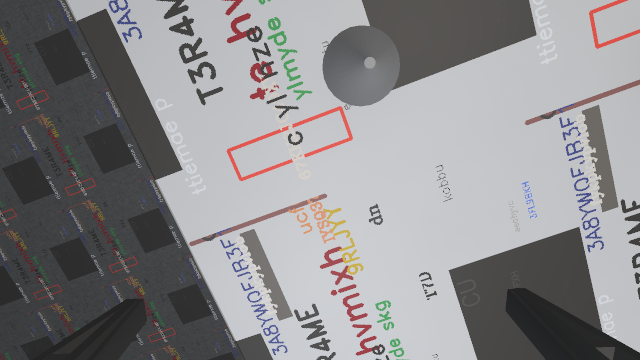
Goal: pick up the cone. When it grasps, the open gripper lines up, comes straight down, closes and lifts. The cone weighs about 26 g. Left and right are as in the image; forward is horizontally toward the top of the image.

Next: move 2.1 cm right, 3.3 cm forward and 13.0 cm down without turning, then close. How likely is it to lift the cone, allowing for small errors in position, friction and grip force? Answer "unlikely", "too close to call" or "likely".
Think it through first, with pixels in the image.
Open fingertips: [274, 132] and [441, 127]
Their height above the table: 2.1 cm
Way in: clear.
Between the pads: nothing. They close 2.0 cm to the side of it.
Answer: unlikely
